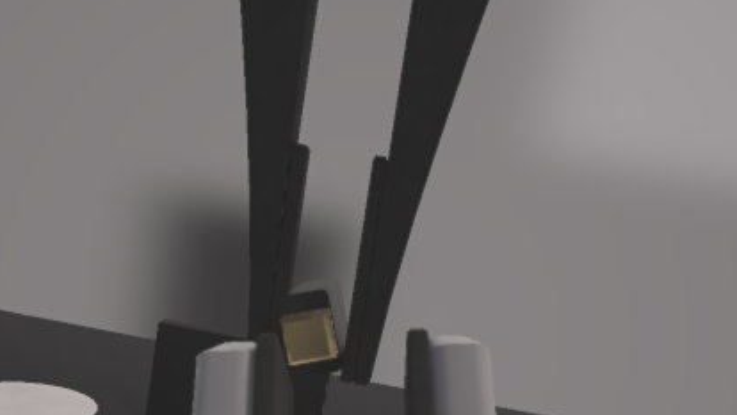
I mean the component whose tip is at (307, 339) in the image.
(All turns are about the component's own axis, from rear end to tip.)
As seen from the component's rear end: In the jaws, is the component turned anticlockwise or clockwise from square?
Clockwise

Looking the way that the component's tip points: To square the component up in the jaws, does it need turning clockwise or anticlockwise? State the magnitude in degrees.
19° anticlockwise
